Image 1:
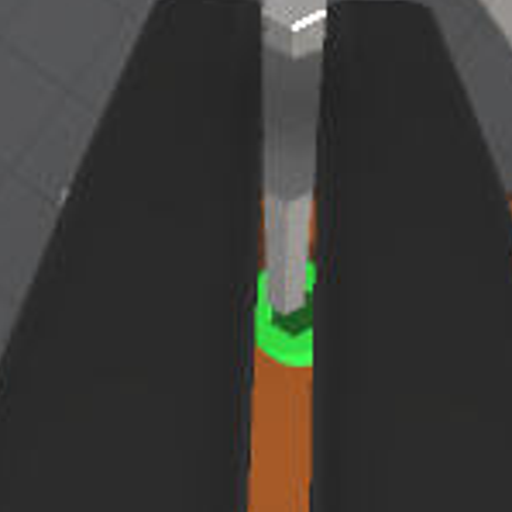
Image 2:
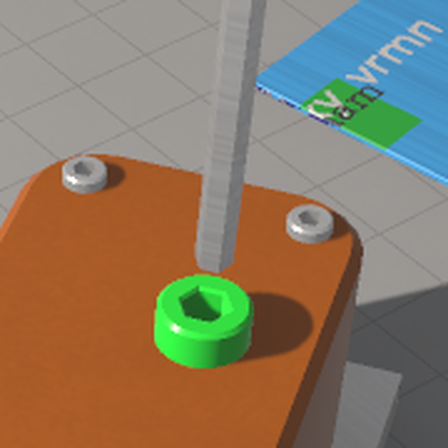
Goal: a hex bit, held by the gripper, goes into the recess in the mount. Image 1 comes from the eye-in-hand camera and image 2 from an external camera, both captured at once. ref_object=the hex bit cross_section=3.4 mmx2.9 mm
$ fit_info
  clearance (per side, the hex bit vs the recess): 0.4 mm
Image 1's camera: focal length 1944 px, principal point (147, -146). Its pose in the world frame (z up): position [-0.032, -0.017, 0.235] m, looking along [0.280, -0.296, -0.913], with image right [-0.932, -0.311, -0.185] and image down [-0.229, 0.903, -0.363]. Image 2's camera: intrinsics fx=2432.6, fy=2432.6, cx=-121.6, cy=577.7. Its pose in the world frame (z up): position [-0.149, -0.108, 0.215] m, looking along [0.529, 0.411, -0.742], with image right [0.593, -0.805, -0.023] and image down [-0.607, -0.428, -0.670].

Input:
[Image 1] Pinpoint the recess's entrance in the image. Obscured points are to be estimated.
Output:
(293, 307)

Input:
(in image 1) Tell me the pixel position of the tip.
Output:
(285, 294)

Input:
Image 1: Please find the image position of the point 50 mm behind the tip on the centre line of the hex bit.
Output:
(290, 122)

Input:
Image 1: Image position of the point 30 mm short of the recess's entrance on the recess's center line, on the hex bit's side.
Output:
(242, 239)

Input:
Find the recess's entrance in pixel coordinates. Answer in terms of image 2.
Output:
(205, 304)

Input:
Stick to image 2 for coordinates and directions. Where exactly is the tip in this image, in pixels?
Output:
(213, 260)

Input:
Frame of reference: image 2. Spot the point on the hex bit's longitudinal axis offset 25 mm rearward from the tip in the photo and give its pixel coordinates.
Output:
(239, 39)

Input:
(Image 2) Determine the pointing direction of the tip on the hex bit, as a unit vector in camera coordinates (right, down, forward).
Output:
[0.03, 0.57, 0.82]

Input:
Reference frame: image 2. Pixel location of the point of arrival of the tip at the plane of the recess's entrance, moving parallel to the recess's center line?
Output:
(209, 304)

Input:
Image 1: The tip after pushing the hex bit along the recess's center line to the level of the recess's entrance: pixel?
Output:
(292, 303)

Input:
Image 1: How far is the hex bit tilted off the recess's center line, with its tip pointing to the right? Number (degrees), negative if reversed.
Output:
-7.3

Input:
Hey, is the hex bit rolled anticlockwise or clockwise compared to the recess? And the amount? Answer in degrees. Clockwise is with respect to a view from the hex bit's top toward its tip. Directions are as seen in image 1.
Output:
0.0°

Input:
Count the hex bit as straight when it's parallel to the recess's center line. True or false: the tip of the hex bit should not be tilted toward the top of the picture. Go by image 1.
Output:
False

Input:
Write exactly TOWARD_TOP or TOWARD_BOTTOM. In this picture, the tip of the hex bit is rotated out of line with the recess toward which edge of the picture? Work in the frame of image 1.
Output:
TOWARD_BOTTOM
